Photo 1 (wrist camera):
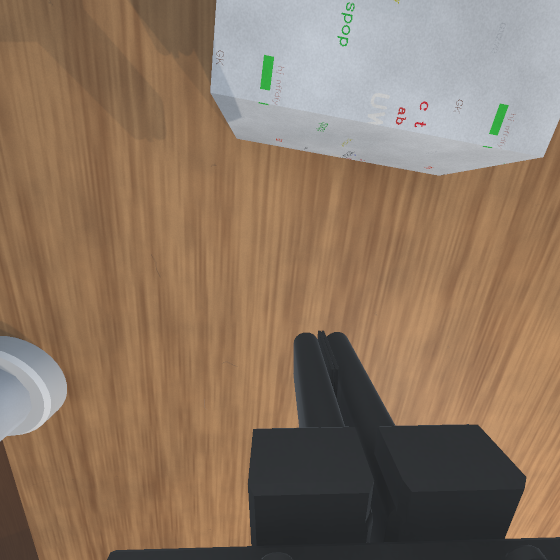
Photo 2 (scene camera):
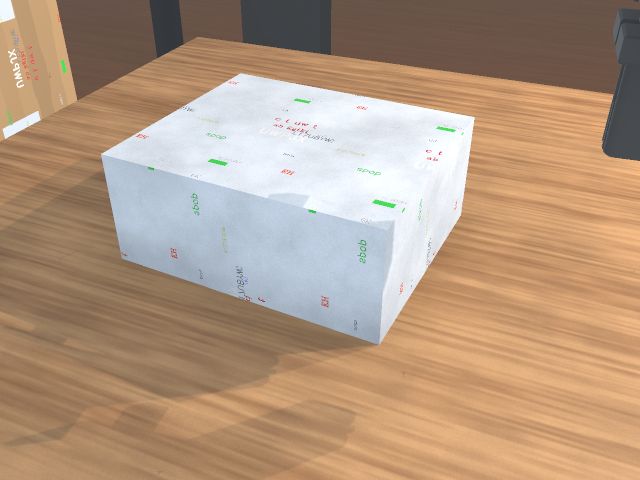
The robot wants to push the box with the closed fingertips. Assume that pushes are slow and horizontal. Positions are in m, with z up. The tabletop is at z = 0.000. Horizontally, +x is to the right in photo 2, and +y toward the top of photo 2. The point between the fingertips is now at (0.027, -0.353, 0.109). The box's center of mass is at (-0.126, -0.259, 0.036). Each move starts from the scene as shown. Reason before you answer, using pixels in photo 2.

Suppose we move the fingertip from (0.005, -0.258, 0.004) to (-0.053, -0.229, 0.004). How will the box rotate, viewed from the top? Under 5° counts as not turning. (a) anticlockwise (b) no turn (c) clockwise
Center of mass: (298, 187)
Path: (498, 230) to (406, 207)
Looking along the push, its line passes 0.060 m right of the center of mass.
Pushing on the right turns it counterclockwise.
Answer: a

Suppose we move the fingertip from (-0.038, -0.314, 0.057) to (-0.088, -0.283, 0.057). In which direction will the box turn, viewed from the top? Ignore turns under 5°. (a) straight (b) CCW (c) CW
Center of mass: (298, 187)
Path: (457, 205) to (362, 177)
Looking along the push, its line passes 0.001 m left of the center of mass.
That leaves almost no lever to turn it.
Answer: a

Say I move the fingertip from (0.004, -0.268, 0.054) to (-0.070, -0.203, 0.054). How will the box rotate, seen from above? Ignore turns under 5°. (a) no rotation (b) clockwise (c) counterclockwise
Center of mass: (298, 187)
Path: (513, 170) to (382, 125)
Looking along the push, its line passes 0.079 m right of the center of mass.
Pushing on the right turns it counterclockwise.
Answer: c

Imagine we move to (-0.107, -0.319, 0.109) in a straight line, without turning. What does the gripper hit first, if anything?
Path of the gripper's tip: (627, 151) to (330, 120)
Height above the table: 0.109 m to 0.109 m
Nothing is in the way.
Answer: Nothing

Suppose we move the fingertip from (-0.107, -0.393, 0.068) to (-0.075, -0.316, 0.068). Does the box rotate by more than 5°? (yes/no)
Center of mass: (298, 187)
Path: (332, 275) to (390, 188)
Looking along the push, its line passes 0.069 m right of the center of mass.
Pushing on the right turns it counterclockwise.
Answer: yes
